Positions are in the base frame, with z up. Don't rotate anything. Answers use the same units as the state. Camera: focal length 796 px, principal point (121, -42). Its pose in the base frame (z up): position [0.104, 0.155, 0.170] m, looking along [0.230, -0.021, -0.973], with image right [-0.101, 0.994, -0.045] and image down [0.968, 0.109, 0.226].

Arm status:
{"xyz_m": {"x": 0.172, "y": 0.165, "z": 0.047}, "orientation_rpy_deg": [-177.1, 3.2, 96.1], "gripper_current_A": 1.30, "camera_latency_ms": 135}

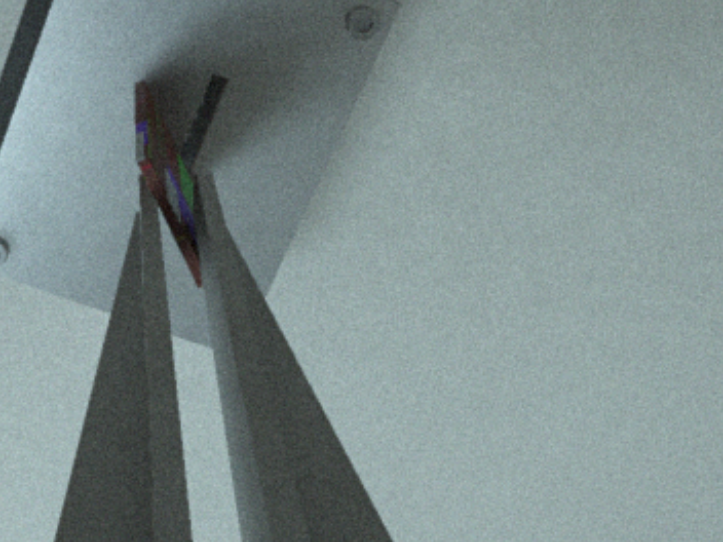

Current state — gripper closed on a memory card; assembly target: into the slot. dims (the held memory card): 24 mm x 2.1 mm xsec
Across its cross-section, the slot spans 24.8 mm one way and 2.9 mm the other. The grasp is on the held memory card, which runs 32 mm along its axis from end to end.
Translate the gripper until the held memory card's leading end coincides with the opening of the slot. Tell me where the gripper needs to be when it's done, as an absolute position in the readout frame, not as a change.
{"x": 0.171, "y": 0.171, "z": 0.047}
